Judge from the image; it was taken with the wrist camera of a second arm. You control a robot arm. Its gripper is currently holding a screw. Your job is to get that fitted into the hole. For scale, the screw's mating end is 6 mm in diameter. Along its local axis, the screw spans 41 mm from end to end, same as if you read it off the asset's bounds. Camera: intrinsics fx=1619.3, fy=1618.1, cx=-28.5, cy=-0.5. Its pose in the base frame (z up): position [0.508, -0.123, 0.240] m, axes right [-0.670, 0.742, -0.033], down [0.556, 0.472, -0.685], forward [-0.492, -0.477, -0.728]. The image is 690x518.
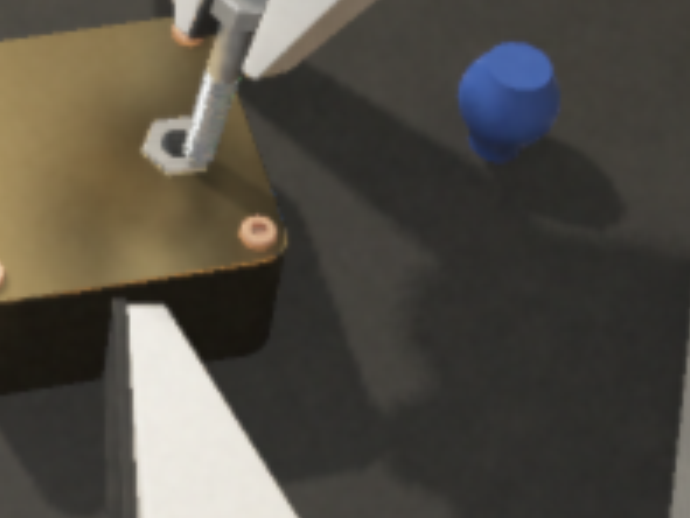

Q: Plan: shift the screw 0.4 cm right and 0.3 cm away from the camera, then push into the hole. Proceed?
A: Not yet. That move goes the wrong way. Swing the screw's back end 7.5 degrees left and 5.1 degrees towards the camera, pivoting on its lower end. Move the screw 0.4 cm left and 0.3 cm away from the camera. Then push it straight in.
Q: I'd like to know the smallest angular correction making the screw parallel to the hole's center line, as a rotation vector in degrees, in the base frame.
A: [4, 8, 0]
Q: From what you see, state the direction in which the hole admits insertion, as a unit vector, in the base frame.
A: [0.00, 0.00, -1.00]
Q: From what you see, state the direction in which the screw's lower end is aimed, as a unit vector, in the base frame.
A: [0.14, -0.06, -0.99]
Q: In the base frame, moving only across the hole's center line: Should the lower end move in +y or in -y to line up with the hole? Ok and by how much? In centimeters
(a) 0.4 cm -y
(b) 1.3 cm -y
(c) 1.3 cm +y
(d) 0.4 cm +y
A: a
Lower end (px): (198, 151)
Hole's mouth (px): (179, 143)
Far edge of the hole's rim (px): (180, 129)
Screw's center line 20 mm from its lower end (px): (221, 76)
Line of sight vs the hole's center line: 38.4 degrees
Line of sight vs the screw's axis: 43.8 degrees
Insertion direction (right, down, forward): [0.03, 0.68, 0.73]
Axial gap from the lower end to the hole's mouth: 0.1 cm
